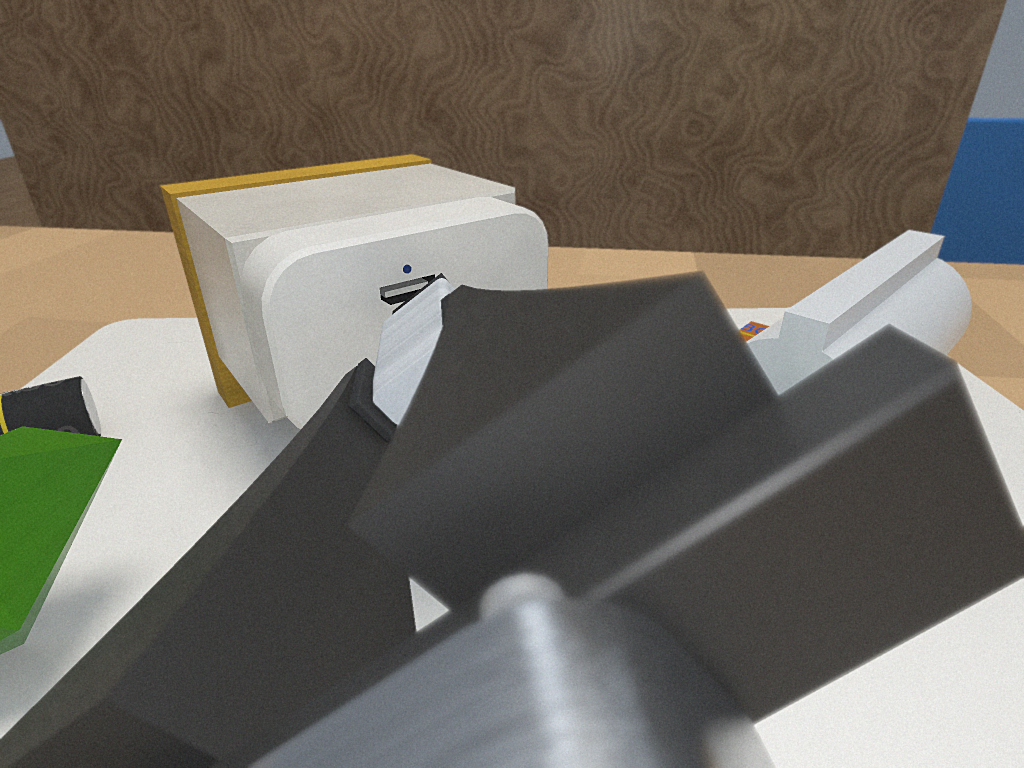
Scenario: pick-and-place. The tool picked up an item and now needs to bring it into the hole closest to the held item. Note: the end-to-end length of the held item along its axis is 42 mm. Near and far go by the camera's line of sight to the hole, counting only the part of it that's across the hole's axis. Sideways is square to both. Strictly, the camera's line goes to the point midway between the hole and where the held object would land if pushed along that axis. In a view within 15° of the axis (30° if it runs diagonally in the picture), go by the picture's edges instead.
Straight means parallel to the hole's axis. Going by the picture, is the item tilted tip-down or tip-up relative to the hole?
tip-up
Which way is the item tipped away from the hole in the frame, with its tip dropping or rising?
rising
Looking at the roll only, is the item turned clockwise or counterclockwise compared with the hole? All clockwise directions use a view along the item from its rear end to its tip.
Counterclockwise
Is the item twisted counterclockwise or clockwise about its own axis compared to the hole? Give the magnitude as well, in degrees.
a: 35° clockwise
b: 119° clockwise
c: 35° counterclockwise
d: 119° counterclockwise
c
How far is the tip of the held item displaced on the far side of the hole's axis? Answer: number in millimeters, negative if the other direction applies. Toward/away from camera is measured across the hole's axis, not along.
0.0
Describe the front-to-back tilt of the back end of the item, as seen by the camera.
Leaning toward the camera
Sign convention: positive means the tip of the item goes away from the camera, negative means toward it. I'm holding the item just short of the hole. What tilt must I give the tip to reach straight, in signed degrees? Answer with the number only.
-25
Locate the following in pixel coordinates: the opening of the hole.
(408, 290)
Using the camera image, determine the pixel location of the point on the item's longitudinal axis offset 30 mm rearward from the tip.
(422, 354)
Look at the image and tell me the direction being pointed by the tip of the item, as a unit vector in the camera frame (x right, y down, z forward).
[-0.12, -0.45, 0.88]
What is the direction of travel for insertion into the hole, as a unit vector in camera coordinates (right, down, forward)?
[-0.60, -0.39, 0.70]
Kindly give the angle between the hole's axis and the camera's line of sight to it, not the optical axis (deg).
33°
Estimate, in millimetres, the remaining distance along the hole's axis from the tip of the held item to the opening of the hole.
6.7 mm
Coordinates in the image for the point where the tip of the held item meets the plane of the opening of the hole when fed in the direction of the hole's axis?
(408, 290)
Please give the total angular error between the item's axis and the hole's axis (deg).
30°
